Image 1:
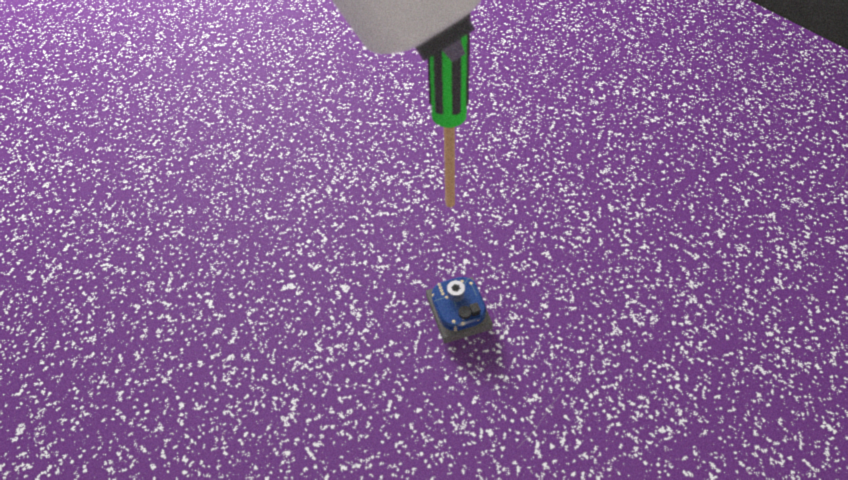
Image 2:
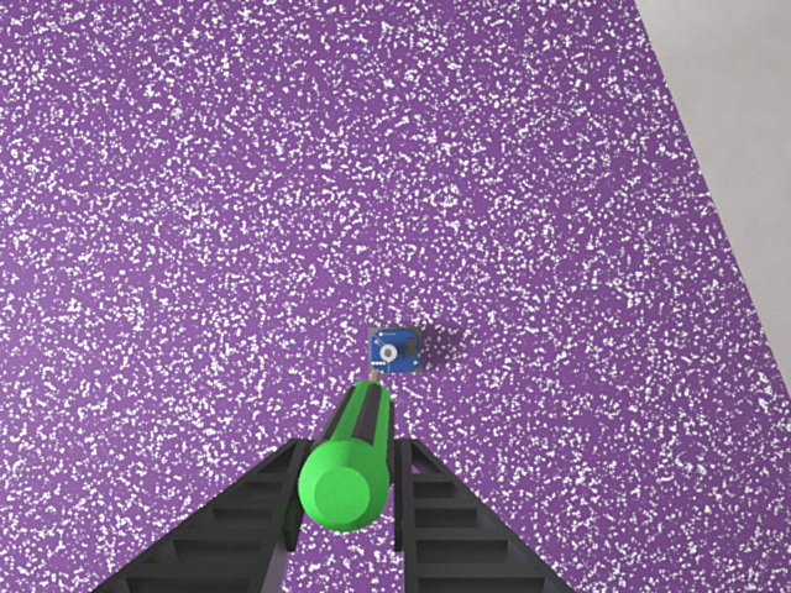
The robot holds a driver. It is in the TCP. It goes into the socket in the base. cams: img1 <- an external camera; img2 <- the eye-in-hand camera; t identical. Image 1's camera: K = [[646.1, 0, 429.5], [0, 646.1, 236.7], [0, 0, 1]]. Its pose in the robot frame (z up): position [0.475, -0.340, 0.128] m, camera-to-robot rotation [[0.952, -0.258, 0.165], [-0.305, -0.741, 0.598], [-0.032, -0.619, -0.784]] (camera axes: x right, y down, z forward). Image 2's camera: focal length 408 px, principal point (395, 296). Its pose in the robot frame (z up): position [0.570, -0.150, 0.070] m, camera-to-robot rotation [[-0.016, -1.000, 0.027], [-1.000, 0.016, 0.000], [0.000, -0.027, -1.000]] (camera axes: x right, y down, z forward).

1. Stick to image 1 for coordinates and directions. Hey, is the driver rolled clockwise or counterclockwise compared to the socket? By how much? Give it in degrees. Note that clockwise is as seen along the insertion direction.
Can't tell exactly from this view: somewhere between 26 degrees clockwise and 7 degrees counterclockwise. I'd look again from closer, or from another side.
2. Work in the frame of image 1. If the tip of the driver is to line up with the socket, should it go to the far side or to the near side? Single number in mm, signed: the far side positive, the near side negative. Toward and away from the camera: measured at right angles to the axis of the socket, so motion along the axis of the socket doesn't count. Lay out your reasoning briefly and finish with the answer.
Tip at (450, 204), socket at (456, 287)
Gap along the axis ≈ 68.4 mm
Pushed straight in, it lands at (451, 282)
Its miss has a component of 4.9 px to the far side
Scale that way ≈ 1.45 px/mm
Offset = 4.9 / 1.45 = 3.4 mm
Answer: -3.4
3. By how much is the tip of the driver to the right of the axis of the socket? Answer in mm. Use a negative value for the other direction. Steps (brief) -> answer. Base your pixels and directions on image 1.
Tip at (450, 204), socket at (456, 287)
Gap along the axis ≈ 68.4 mm
Pushed straight in, it lands at (451, 282)
Its miss has a component of 4.9 px left
Scale that way ≈ 1.75 px/mm
Offset = 4.9 / 1.75 = 2.8 mm
Answer: -2.8
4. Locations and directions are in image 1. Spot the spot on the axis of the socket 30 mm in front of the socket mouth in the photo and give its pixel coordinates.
(455, 256)
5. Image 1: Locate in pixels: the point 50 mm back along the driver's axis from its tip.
(449, 127)
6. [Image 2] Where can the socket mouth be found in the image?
(388, 353)
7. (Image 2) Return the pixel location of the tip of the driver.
(376, 373)
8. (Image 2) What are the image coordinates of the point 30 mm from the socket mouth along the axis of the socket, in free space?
(387, 359)
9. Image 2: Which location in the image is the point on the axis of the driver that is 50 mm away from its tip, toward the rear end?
(369, 399)
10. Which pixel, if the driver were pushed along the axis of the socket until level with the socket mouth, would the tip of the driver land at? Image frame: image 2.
(381, 355)
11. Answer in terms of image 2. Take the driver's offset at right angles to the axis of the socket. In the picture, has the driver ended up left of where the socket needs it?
Yes
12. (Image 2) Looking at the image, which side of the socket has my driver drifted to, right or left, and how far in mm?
Left, 4.1 mm
